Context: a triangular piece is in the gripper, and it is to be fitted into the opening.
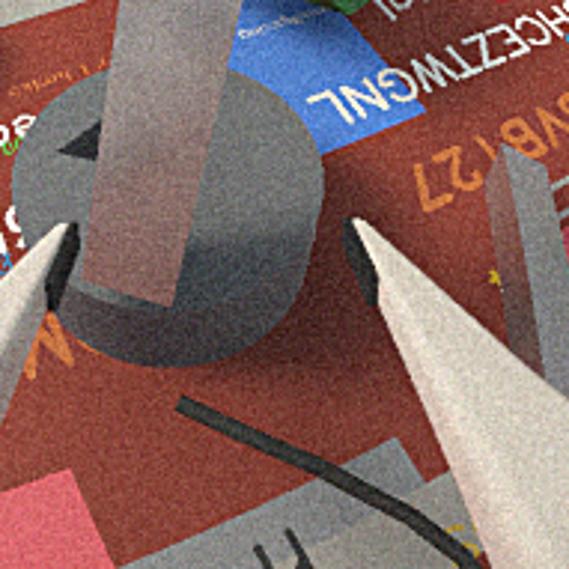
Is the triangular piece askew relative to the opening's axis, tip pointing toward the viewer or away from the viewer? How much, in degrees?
Toward, 14 deg

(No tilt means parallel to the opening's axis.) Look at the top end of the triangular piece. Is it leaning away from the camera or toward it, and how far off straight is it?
Away from the camera, 14 degrees

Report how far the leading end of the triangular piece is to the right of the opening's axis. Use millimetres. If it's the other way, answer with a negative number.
2

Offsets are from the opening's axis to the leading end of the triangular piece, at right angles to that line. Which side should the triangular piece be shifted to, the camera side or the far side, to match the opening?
The far side, 43 mm.

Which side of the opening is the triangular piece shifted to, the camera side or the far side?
The camera side, 43 mm.
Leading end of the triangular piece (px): [133, 276]
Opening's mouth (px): [106, 141]
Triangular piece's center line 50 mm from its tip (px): [169, 86]
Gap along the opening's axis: 5 mm
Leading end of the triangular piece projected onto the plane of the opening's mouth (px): [134, 286]
